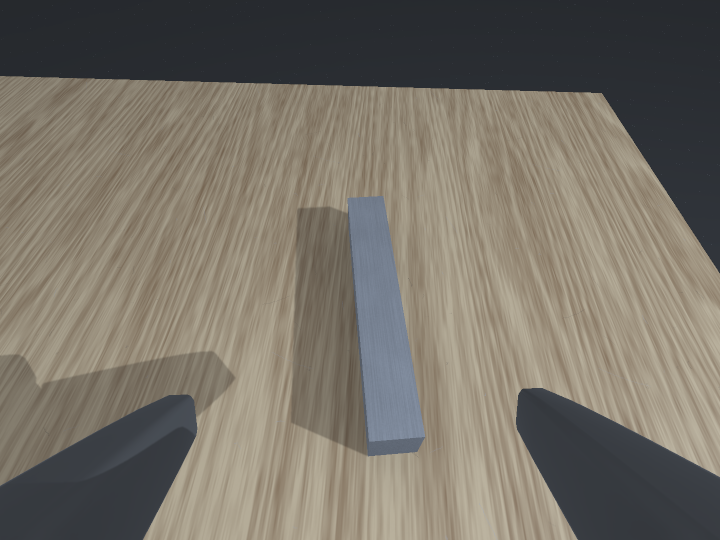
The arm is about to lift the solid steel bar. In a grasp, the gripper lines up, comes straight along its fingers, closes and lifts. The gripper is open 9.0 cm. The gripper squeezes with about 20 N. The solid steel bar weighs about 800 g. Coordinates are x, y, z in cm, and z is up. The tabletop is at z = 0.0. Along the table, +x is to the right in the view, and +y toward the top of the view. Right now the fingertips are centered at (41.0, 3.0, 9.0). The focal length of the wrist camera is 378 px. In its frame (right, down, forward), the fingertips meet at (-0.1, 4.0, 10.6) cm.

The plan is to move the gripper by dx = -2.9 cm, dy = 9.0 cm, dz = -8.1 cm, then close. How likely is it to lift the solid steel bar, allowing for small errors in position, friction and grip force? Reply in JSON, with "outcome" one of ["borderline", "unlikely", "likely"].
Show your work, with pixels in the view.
Open fingertips: (233, 299) and (385, 297)
Their height above the table: 0.8 cm
Way in: a finger hits the solid steel bar at (393, 332).
Answer: {"outcome": "unlikely"}

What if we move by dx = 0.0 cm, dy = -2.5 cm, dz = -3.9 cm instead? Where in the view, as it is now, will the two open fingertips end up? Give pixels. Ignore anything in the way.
(216, 530) and (496, 524)

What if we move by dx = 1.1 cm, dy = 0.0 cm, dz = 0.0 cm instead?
(233, 414) and (554, 408)

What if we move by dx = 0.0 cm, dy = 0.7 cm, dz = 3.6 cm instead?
(148, 329) and (562, 322)

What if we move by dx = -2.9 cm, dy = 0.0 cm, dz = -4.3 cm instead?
(156, 449) and (400, 444)

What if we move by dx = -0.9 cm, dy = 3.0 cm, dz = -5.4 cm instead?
(235, 382) and (439, 378)

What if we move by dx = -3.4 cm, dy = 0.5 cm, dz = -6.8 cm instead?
(173, 451) and (382, 447)
